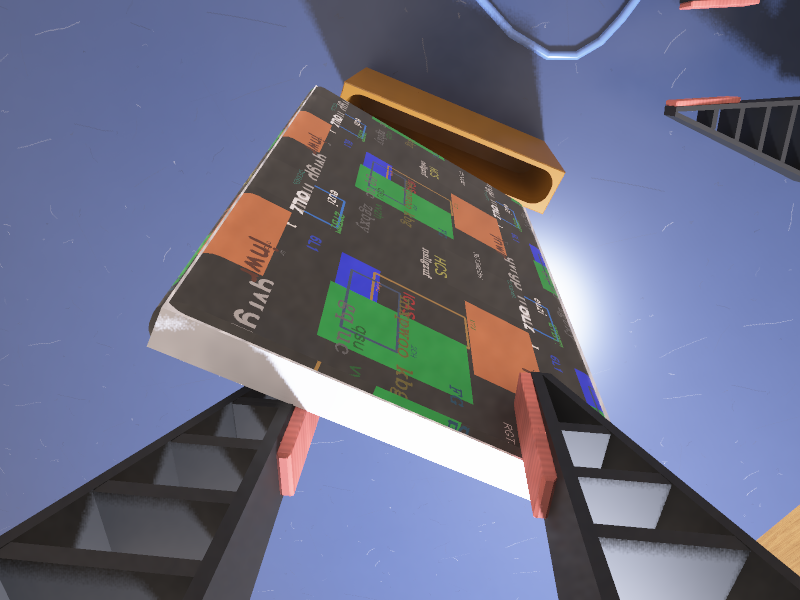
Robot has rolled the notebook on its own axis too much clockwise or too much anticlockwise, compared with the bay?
clockwise
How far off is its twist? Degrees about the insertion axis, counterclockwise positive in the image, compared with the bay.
-9.8
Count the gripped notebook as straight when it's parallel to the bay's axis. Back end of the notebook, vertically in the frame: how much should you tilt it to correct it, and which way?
5.6°, up
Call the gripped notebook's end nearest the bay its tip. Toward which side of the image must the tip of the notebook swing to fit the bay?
Right
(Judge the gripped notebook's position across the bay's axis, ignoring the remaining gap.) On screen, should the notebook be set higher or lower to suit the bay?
lower
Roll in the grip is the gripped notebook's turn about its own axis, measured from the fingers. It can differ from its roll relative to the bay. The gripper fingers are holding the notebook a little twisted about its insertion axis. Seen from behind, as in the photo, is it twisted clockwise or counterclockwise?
Clockwise
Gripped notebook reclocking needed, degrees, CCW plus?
+28.4°
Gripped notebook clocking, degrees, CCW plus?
-28.4°
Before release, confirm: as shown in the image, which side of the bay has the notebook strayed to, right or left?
Left
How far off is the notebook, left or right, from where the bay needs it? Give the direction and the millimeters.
9.9 mm left
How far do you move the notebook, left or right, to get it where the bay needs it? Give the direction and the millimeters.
9.9 mm right
